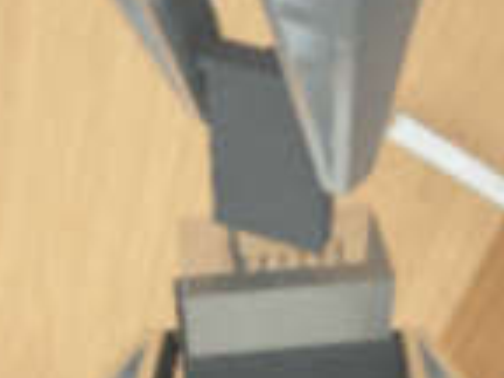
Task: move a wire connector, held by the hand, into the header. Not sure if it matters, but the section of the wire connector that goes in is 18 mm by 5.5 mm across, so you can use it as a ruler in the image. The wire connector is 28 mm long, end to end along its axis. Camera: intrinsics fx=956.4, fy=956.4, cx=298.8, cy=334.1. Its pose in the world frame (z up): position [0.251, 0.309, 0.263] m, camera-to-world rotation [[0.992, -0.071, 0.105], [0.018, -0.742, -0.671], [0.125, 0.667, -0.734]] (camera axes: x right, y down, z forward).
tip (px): (272, 229)
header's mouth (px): (283, 247)
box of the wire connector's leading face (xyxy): [211, 203, 333, 257]
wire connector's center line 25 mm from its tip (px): (273, 84)
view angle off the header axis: 51 degrees
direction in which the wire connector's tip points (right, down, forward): [-0.03, 0.70, 0.72]
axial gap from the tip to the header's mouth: 3.7 mm
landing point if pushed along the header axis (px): (272, 248)
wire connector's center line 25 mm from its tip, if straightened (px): (272, 82)
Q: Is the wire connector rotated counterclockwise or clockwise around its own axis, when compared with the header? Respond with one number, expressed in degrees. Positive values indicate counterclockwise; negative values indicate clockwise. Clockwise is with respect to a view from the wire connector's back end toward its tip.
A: -33
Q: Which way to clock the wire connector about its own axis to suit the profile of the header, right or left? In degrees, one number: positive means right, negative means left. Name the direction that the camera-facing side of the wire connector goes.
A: 33
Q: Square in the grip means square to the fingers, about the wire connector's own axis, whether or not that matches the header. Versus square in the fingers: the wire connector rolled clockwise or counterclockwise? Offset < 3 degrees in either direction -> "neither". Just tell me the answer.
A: counterclockwise
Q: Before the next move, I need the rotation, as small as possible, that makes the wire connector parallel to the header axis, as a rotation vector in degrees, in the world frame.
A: [-1, 0, 0]
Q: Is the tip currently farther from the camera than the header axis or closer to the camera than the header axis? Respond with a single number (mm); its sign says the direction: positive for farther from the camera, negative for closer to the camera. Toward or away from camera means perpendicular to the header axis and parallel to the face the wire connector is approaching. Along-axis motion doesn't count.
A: -0.3
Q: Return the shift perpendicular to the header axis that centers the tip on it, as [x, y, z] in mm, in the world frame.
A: [1.7, 0.0, -0.1]
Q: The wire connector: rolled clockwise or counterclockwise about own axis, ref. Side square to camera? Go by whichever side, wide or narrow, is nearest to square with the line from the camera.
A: clockwise
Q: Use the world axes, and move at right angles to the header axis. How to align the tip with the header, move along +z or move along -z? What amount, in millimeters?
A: -z, 0.1 mm
